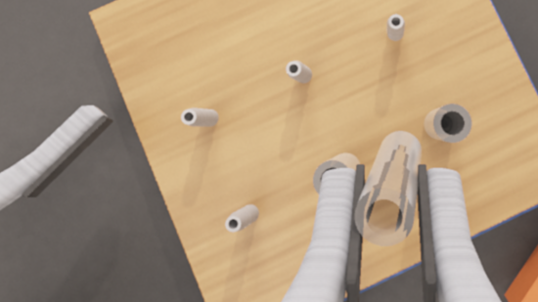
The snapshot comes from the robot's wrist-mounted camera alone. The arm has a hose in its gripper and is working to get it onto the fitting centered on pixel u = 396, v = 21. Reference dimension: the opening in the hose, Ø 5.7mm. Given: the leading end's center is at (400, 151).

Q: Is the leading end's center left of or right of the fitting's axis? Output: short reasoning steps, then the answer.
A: Leading end at (400, 151), fitting at (396, 21)
Gap along the axis ≈ 29.4 mm
Pushed straight on, it lands at (399, 146)
Its miss has a component of 2.9 px right
Scale that way ≈ 3.63 px/mm
Offset = 2.9 / 3.63 = 0.8 mm
=> Right
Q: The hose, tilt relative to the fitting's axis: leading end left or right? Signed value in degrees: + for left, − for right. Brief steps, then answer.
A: Leading end at (400, 151)
30 mm back along its center line: (389, 196)
If it were straight, that would be at (403, 158)
The difference has a component of 14.4 px left
At about 5.87 px/mm, that's 14.4 / 5.87 = 2.5 mm
Its tail end leans asin(2.5 / 30) = 5° that way, so its leading end points right
=> -5
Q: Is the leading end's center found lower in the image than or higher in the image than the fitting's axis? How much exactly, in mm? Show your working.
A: Leading end at (400, 151), fitting at (396, 21)
Gap along the axis ≈ 29.4 mm
Pushed straight on, it lands at (399, 146)
Its miss has a component of 125.4 px down in the image
Scale that way ≈ 3.63 px/mm
Offset = 125.4 / 3.63 = 34.5 mm
=> Lower, 34.5 mm
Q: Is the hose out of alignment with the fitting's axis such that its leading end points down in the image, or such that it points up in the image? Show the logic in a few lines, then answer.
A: Leading end at (400, 151)
30 mm back along its center line: (389, 196)
If it were straight, that would be at (403, 158)
The difference has a component of 38.7 px down in the image
At about 6.0 px/mm, that's 38.7 / 6.0 = 6.4 mm
Its tail end leans asin(6.4 / 30) = 12° that way, so its leading end points up in the image
=> Up
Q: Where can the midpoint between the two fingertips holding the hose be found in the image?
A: (391, 179)
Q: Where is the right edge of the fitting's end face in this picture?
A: (403, 21)
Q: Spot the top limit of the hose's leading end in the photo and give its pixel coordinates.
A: (400, 130)
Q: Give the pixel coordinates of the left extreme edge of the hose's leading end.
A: (380, 150)
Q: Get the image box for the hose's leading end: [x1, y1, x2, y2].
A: [380, 130, 421, 171]
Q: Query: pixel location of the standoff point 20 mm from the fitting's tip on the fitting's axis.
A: (396, 6)
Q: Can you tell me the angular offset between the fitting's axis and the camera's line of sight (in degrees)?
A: 10°
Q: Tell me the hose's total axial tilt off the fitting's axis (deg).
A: 13°
